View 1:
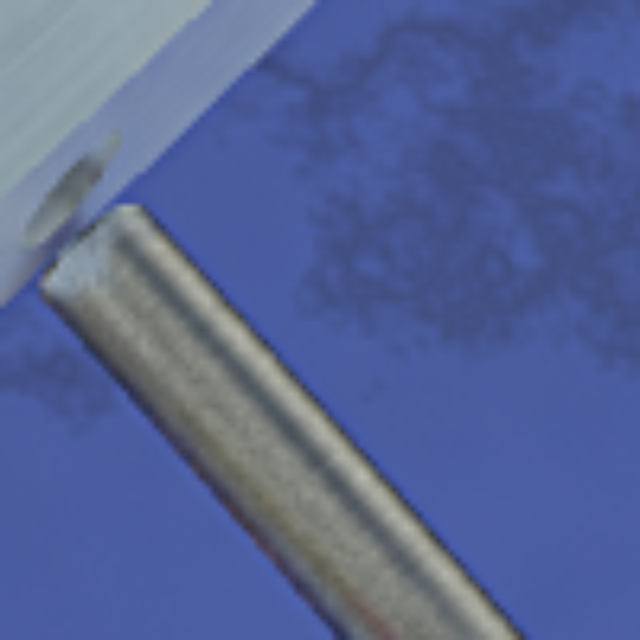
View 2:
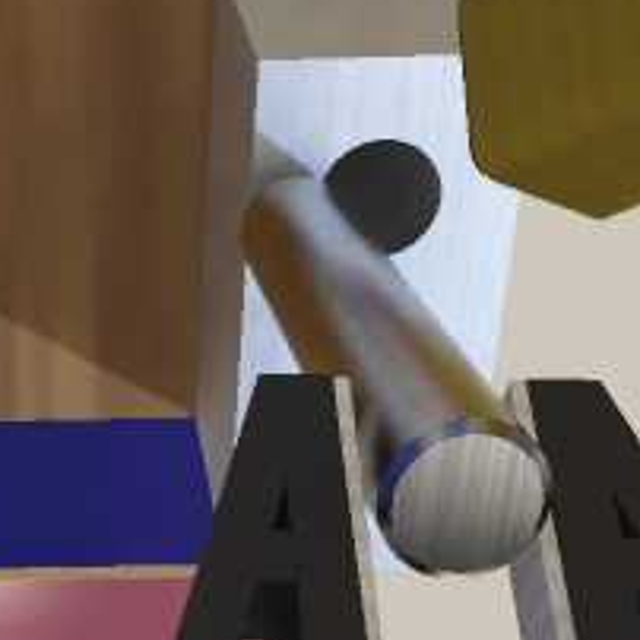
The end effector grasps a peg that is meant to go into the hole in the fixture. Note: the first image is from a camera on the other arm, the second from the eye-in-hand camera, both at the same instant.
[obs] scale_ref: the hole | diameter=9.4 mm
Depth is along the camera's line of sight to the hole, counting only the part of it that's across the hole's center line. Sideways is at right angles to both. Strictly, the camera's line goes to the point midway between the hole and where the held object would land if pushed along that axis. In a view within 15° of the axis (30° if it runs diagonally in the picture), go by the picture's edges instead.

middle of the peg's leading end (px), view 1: [87, 245]
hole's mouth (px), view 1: [70, 193]
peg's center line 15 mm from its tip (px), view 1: [250, 429]
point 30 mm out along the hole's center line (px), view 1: [461, 534]
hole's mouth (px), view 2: [378, 200]
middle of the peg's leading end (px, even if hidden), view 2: [293, 231]
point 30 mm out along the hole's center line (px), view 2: [465, 376]
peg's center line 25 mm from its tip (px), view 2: [353, 325]
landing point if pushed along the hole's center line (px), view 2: [291, 223]
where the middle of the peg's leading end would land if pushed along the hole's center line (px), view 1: [67, 228]
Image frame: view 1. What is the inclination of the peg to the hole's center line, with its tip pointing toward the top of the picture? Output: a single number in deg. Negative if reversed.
7
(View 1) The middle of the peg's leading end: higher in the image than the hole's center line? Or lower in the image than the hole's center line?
lower
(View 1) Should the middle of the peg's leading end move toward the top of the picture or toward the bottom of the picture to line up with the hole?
up
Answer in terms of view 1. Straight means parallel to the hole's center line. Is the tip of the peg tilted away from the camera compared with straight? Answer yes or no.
yes
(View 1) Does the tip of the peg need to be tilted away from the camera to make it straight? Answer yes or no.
no
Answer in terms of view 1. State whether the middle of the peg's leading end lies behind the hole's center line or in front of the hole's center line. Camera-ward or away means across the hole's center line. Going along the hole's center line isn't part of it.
behind
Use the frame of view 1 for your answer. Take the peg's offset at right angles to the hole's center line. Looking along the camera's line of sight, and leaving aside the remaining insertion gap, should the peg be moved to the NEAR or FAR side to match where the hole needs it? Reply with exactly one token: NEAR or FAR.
NEAR
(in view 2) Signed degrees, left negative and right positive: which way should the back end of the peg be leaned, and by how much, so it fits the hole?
-4°
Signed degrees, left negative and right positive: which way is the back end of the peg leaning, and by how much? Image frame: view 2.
+4°
